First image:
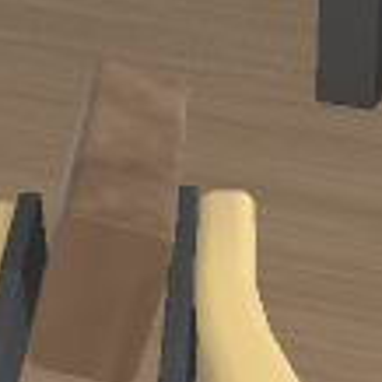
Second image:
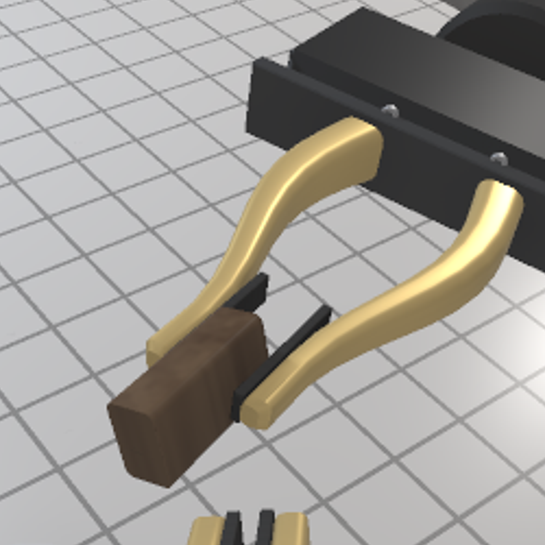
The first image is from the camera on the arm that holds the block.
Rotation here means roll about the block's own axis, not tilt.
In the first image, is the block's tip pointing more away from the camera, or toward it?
Away
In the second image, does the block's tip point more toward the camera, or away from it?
Toward
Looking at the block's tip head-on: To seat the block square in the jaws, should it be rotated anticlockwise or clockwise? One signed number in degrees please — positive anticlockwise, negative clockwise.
-19
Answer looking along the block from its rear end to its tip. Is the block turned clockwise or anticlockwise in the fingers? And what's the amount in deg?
19° clockwise
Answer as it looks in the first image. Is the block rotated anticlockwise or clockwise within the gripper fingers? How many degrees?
19° clockwise
